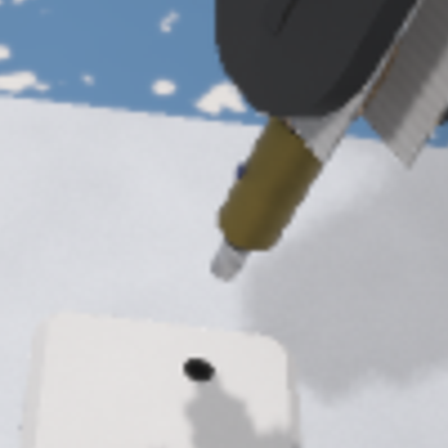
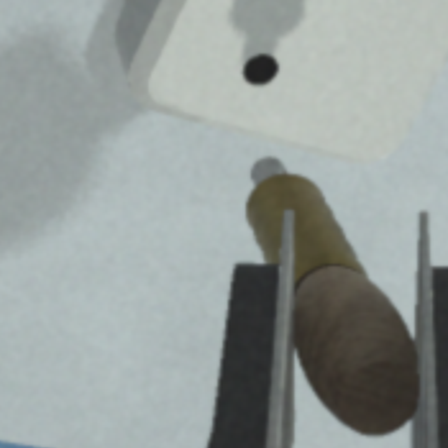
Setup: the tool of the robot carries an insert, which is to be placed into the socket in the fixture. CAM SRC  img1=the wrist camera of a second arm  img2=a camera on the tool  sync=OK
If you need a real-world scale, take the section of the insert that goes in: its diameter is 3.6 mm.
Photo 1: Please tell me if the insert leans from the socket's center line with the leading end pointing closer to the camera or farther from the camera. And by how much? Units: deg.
Farther, 9°
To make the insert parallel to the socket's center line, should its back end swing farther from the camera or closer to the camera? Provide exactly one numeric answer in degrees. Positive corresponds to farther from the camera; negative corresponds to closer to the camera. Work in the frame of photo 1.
9
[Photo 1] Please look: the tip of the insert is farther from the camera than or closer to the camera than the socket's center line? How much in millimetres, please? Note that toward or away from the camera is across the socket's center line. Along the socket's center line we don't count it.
Farther, 4 mm
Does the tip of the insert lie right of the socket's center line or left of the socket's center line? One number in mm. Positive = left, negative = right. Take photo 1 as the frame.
0
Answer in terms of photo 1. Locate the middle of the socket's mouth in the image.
x=198, y=369
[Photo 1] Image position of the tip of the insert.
x=223, y=269
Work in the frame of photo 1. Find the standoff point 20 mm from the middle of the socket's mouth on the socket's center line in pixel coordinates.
x=225, y=258
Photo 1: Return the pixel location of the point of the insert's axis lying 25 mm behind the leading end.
x=294, y=146
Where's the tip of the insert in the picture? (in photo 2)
x=267, y=172
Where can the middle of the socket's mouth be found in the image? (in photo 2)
x=260, y=70
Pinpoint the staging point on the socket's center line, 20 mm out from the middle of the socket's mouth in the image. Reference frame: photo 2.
x=307, y=173
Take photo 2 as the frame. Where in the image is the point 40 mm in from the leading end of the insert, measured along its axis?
x=357, y=354
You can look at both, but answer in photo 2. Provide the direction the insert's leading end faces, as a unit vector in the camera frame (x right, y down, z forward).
[-0.22, -0.29, 0.93]
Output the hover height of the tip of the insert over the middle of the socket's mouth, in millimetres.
14 mm
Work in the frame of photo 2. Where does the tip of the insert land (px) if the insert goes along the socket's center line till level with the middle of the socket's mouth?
x=237, y=101
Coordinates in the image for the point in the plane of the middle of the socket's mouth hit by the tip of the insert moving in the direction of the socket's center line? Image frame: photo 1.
x=205, y=345
